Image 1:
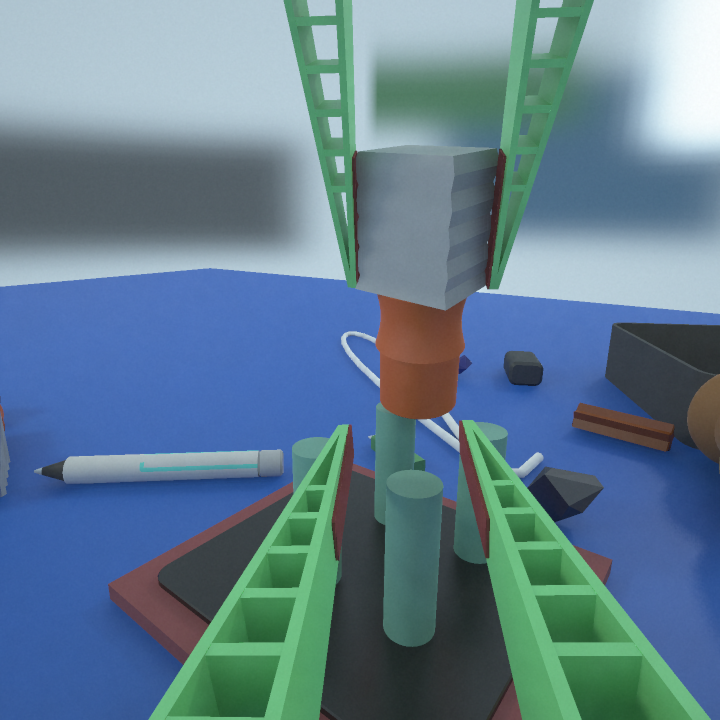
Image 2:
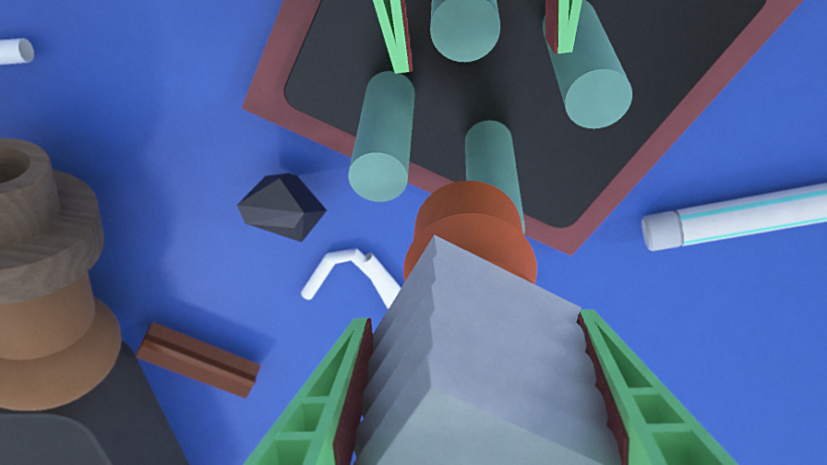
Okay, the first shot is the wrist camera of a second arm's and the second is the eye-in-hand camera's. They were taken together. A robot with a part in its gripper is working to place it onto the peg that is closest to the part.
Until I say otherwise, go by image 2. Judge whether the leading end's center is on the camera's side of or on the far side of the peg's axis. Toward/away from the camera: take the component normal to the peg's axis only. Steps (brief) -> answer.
Image 2: leading end at (467, 229), peg at (496, 230)
Image 1: leading end at (417, 398), peg at (396, 407)
Let g be the gap along the axis, d the offset away from image 2's camera, and s the offset to the right in image 2
s ≈ -6.9 mm
In image 2 it looks -0.9 mm out along the axis: 0.63 g + 0.78 d + 0.03 s = -0.9
In image 1 it looks 3.0 mm out along the axis: 0.93 g + 0.36 d - 0.01 s = 3.0
Solving: g = 5.1 mm, d = -5.0 mm
Answer: camera's side
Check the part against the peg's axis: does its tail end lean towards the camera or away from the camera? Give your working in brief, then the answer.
If it were straight, the part would be seen about 39° from end-on
It's seen about 27° from end-on
Its tail end leans 39 - 27 = 12° towards the camera, so its leading end points away from the camera
Answer: towards
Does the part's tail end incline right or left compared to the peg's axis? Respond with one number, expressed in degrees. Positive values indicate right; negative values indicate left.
1
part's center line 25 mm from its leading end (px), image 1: (420, 329)
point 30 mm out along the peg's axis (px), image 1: (398, 321)
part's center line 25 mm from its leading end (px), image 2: (470, 285)
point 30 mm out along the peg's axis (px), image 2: (504, 319)
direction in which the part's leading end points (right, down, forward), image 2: [0.05, -0.46, 0.89]
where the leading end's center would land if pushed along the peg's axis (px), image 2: (467, 216)
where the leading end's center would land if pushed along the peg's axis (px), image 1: (417, 413)
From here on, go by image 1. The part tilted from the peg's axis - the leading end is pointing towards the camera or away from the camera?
away
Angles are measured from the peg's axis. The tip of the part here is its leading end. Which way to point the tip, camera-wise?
Toward the camera.
